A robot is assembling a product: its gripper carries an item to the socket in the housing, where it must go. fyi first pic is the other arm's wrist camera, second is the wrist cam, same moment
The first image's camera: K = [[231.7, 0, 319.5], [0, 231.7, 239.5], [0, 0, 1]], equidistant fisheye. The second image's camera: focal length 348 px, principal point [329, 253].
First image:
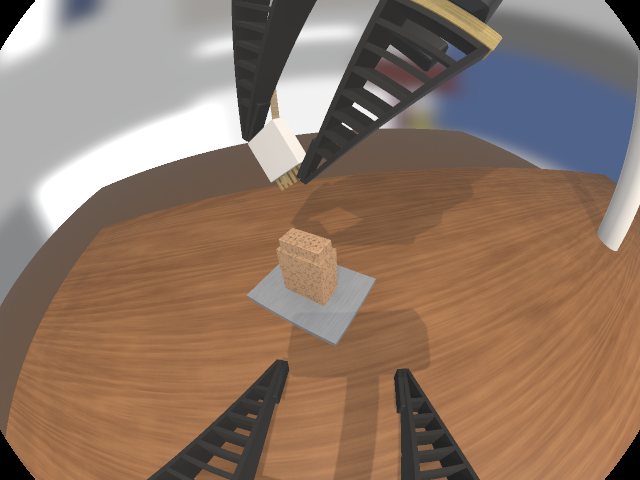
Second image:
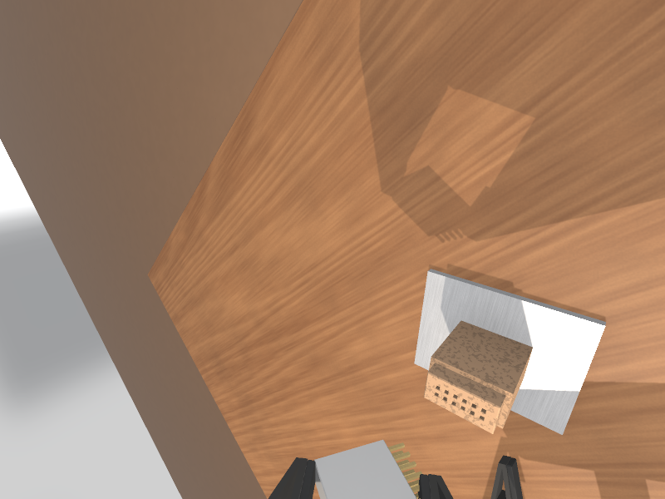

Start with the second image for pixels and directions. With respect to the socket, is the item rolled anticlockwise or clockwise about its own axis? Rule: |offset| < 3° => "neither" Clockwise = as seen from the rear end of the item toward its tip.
neither
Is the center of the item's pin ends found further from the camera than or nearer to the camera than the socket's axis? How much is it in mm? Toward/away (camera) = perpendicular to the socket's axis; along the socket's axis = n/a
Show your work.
The second image: tip at [417, 472], socket at [458, 402]
The first image: tip at [295, 182], socket at [304, 239]
Let g be the gap along the axis, d the offset away from the second image's camera, and s the offset to the right in the second image
s ≈ 0.3 mm
In the second image it looks 24.8 mm out along the axis: 0.69 g + 0.72 d = 24.8
In the first image it looks 27.7 mm out along the axis: 0.8 g - 0.37 d - 0.47 s = 27.7
Solving: g = 35.2 mm, d = 0.8 mm
Answer: 0.8 mm further
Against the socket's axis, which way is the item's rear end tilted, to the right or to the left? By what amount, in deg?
31° left
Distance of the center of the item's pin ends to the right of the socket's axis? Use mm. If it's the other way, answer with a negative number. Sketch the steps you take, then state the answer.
Tip at [417, 472], socket at [458, 402]
Gap along the axis ≈ 35.0 mm
Pushed straight in, it lands at [458, 404]
Its miss has a component of 1.0 px to the right
Scale that way ≈ 3.0 px/mm
Offset = 1.0 / 3.0 = 0.3 mm
Answer: +0.3
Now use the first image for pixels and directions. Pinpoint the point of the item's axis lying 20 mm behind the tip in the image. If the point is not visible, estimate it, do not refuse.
[275, 147]
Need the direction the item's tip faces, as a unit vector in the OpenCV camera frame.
[0.50, 0.83, 0.26]
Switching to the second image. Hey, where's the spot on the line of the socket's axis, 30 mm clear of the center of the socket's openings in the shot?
[424, 458]
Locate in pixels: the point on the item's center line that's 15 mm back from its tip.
[373, 487]
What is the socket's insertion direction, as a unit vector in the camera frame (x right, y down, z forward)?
[0.63, -0.29, 0.72]
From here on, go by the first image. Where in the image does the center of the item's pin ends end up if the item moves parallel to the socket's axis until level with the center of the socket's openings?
[303, 240]
